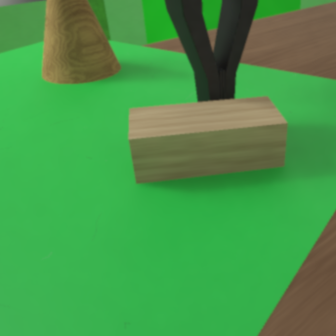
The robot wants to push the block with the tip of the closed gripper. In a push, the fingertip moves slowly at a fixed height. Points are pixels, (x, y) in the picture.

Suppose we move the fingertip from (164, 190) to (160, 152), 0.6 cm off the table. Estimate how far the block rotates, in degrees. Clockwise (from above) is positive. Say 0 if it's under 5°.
33

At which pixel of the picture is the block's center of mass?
(206, 137)

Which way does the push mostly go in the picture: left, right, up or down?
up
